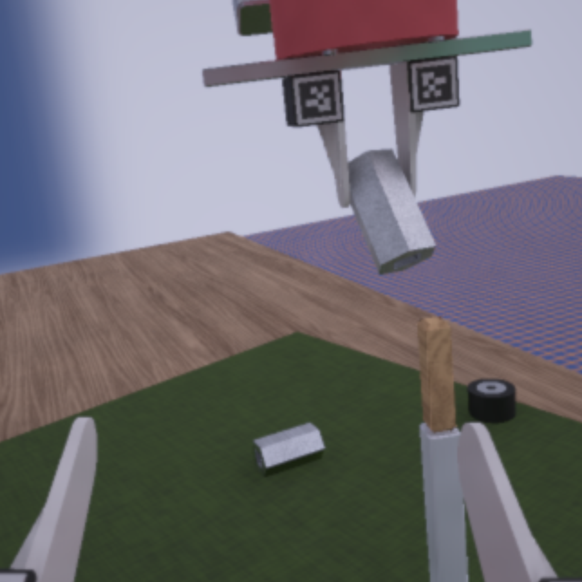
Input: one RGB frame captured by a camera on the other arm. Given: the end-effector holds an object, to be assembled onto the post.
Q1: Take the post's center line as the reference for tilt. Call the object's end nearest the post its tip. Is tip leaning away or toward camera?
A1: toward

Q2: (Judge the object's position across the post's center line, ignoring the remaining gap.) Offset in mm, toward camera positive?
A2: 4.8 mm

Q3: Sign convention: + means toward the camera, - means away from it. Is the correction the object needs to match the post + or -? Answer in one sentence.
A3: The correction is -.

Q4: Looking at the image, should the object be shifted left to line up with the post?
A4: No

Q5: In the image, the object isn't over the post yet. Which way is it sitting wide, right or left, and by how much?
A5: Left, 7.7 mm

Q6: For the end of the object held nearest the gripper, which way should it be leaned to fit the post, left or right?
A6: right
